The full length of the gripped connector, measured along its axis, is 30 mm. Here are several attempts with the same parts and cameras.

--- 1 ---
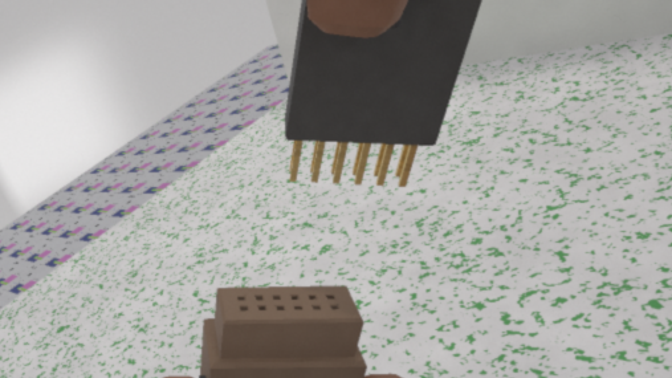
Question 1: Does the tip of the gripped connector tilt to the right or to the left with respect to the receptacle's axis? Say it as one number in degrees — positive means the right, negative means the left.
-1

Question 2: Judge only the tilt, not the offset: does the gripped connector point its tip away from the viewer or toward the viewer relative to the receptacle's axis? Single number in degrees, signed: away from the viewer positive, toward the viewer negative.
+3

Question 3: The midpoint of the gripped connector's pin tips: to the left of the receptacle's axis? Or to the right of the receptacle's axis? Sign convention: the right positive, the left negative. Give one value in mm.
+4

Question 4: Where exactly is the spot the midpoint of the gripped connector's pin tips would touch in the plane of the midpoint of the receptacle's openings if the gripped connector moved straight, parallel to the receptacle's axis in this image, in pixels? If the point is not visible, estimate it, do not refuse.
(319, 302)

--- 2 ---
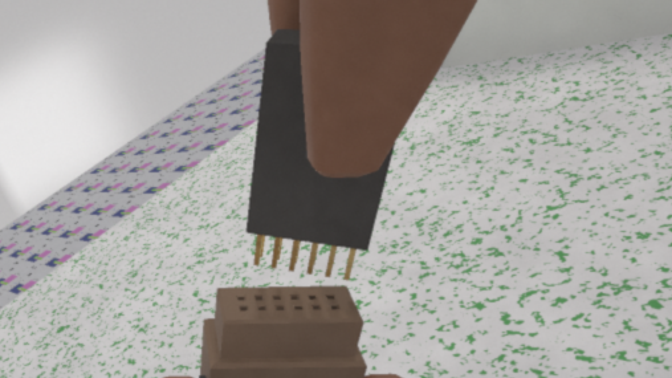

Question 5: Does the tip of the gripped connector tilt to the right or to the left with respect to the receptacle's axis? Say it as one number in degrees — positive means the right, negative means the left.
0

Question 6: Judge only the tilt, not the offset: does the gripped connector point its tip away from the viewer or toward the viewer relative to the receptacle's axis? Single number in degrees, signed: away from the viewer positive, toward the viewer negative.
0

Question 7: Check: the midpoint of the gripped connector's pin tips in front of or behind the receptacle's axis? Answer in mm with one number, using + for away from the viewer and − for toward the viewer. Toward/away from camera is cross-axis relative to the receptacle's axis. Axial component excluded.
+5

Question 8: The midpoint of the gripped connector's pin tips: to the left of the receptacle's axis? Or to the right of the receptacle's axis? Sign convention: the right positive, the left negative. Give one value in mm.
+1

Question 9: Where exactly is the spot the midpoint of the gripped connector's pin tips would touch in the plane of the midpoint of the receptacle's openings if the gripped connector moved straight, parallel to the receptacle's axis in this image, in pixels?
(298, 283)

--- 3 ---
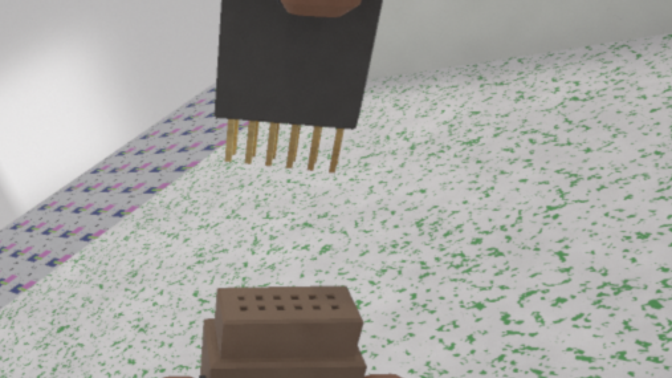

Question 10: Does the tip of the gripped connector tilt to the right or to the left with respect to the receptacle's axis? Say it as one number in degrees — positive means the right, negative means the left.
0

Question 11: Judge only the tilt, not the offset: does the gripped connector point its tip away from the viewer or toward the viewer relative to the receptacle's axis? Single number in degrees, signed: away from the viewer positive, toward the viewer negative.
-2

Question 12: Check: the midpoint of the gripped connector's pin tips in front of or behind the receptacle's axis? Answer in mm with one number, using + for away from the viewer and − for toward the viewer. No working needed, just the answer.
+1

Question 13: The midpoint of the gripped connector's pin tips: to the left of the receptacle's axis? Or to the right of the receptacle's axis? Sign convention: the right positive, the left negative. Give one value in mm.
-4

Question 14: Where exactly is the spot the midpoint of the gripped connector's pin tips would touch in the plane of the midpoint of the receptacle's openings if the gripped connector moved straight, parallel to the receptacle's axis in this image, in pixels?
(262, 293)

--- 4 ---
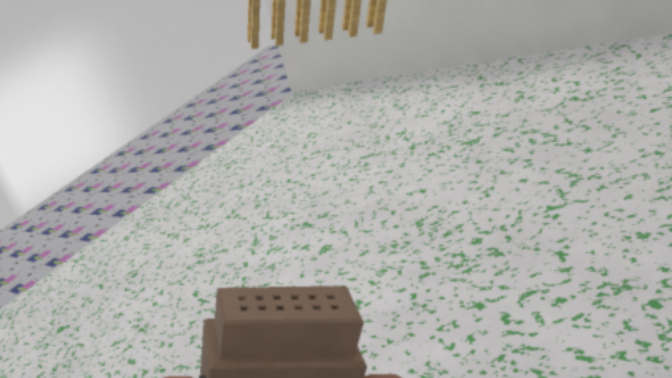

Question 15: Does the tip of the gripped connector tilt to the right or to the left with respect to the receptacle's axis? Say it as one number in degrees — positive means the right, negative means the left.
+4

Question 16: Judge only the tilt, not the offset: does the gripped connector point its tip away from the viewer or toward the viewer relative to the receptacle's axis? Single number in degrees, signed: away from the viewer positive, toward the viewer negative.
+4

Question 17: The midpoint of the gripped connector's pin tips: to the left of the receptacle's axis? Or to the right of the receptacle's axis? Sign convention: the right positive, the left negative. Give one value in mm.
-2

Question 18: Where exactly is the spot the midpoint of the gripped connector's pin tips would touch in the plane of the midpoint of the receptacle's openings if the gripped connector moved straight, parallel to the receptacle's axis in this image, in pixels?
(273, 301)

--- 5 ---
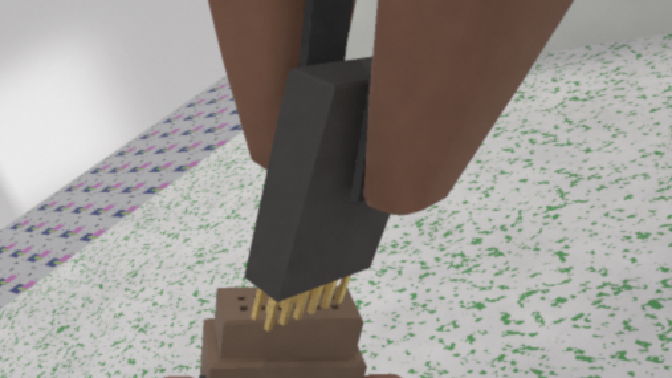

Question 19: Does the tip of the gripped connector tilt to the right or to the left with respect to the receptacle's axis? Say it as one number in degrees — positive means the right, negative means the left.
-5

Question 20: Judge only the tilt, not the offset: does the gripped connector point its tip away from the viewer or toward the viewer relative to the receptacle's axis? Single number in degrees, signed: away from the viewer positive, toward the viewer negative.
0

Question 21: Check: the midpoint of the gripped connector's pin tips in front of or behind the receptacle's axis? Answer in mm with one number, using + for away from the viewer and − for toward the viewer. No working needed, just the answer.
-5

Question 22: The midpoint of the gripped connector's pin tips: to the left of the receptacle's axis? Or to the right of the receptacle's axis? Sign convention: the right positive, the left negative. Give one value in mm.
+1

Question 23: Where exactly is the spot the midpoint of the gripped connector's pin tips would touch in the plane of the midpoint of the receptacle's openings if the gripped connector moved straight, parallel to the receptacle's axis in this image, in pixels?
(294, 325)

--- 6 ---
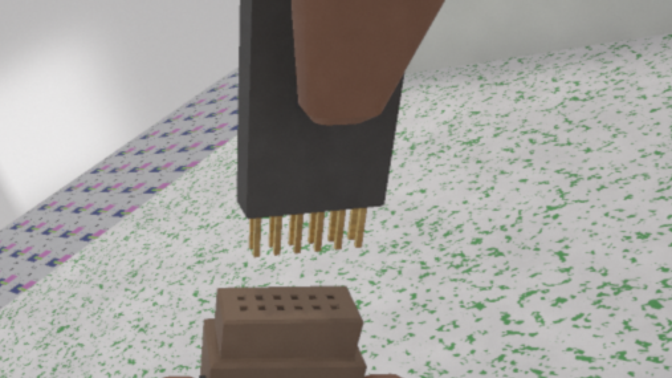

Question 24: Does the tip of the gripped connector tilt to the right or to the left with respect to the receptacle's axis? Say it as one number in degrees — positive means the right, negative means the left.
+5

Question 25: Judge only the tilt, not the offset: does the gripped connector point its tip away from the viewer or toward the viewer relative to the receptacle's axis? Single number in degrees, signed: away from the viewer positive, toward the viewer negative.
-5

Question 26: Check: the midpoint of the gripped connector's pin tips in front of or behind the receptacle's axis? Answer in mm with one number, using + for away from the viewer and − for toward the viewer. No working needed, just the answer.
-3

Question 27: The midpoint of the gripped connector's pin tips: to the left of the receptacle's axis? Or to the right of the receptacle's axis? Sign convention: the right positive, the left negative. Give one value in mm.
+1

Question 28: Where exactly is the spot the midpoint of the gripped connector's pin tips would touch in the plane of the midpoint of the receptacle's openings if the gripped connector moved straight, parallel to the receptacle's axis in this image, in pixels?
(292, 316)

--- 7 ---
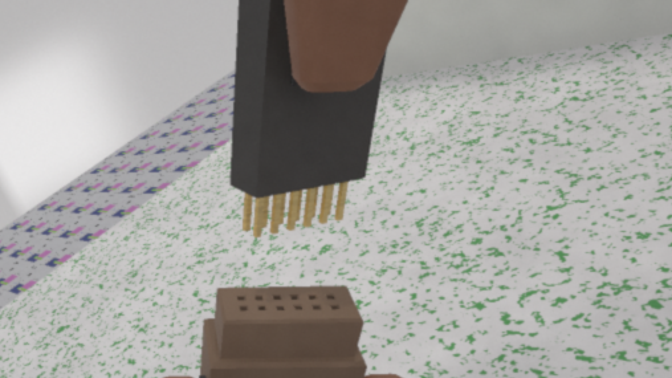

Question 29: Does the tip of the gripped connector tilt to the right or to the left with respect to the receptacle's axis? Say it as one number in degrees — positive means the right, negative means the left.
+3

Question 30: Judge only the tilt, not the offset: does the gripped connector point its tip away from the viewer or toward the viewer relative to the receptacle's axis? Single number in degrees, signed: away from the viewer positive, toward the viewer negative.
-7

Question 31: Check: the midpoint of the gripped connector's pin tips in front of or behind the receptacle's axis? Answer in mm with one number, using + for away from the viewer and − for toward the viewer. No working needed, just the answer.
+1

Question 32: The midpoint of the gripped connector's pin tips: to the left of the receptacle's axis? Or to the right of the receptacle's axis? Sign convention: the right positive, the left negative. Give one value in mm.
-1

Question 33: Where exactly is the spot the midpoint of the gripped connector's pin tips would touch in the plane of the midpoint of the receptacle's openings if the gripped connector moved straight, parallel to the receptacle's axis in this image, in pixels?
(281, 296)

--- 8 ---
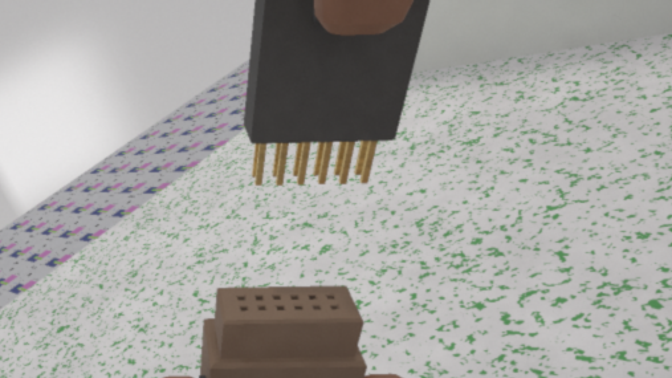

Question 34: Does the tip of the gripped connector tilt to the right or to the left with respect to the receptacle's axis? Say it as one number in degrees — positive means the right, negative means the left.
0

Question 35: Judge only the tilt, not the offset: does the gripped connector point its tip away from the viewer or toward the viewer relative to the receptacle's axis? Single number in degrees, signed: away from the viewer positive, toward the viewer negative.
0

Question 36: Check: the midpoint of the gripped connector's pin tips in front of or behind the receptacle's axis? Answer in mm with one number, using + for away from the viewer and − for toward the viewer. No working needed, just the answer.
0

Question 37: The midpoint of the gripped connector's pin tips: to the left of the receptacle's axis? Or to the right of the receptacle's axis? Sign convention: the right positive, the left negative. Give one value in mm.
0

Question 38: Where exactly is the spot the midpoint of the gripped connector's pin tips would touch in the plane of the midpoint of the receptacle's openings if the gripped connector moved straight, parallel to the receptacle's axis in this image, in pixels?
(287, 302)
